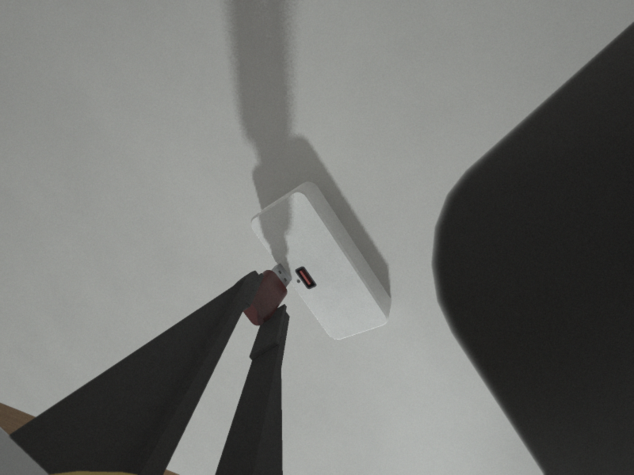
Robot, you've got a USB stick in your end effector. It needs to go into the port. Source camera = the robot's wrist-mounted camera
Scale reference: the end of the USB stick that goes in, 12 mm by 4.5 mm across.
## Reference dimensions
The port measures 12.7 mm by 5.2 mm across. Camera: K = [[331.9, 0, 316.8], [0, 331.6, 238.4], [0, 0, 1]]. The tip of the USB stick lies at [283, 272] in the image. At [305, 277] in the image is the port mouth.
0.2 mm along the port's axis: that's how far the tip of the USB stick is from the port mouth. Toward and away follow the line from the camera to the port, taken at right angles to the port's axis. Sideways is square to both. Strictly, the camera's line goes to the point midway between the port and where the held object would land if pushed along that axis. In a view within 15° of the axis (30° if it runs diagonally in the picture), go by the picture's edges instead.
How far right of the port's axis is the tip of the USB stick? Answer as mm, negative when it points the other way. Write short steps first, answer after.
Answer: Leading end at [283, 272], port at [305, 277]
Gap along the axis ≈ 0.2 mm
Pushed straight in, it lands at [283, 272]
Its miss has a component of 21.2 px left
Scale that way ≈ 1.73 px/mm
Offset = 21.2 / 1.73 = 12.3 mm
Answer: -12.3
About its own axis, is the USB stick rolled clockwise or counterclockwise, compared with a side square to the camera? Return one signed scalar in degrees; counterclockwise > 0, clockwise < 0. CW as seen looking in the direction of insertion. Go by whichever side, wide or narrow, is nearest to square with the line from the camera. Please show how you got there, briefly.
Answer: Across its leading end, its midline runs from [277, 264] to [289, 280]
Square to the camera, that would run from [275, 266] to [291, 278]
So it's rolled about 20° clockwise
Answer: -20
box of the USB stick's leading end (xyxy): [274, 262, 292, 281]
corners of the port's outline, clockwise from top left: [296, 270], [303, 267], [315, 285], [308, 288]
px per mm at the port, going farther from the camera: 1.4
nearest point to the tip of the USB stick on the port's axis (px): [305, 278]
